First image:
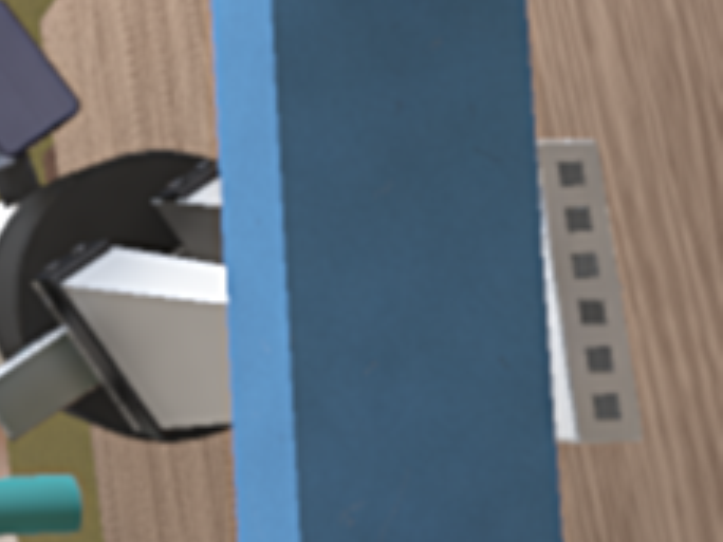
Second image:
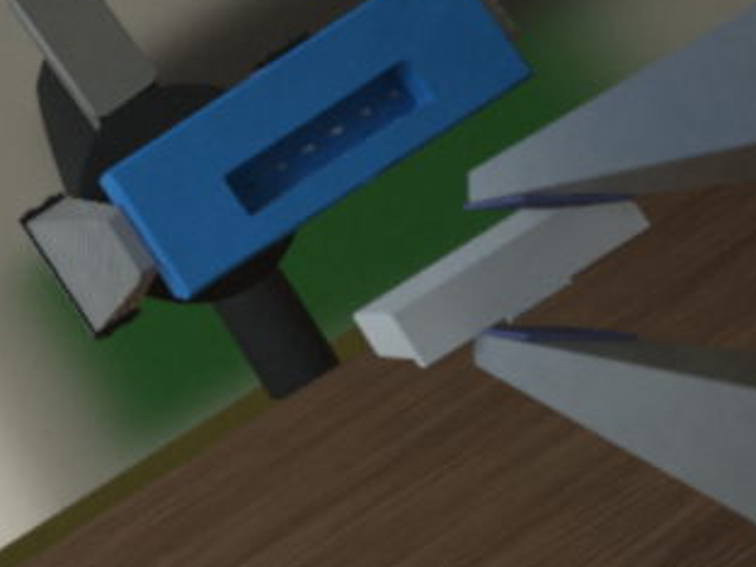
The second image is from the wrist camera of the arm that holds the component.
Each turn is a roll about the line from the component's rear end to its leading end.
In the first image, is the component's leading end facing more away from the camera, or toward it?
Toward

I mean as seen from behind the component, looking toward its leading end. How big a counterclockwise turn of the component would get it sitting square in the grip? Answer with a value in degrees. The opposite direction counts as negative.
-31

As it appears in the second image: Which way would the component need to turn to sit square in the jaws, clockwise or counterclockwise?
Clockwise

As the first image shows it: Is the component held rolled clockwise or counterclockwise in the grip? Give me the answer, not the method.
Clockwise
